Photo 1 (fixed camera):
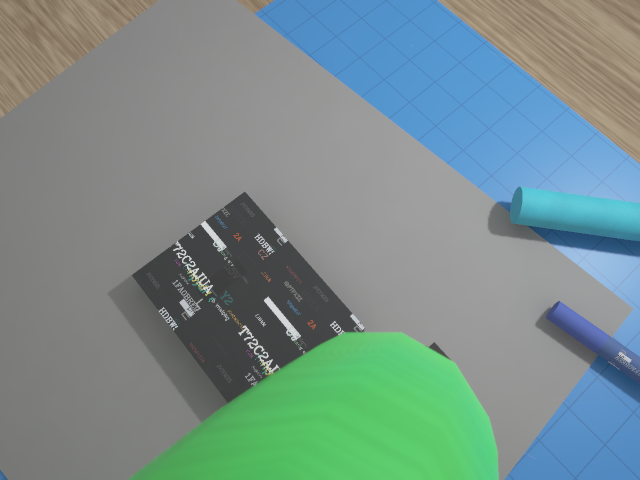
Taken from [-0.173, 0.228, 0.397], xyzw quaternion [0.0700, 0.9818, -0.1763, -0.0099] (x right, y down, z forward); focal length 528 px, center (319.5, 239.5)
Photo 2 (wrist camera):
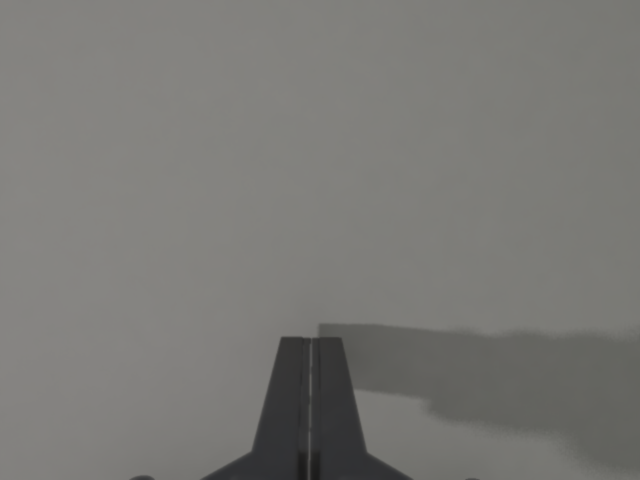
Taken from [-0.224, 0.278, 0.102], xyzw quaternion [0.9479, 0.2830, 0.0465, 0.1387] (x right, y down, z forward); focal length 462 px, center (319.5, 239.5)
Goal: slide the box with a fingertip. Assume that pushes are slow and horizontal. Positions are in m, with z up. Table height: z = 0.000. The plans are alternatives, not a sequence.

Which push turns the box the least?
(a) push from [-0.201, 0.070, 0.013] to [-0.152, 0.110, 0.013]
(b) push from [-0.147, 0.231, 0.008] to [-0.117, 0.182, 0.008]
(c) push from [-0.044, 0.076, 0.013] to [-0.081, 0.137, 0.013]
(a)

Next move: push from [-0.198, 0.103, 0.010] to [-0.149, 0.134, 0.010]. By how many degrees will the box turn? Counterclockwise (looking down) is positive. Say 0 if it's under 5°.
-7
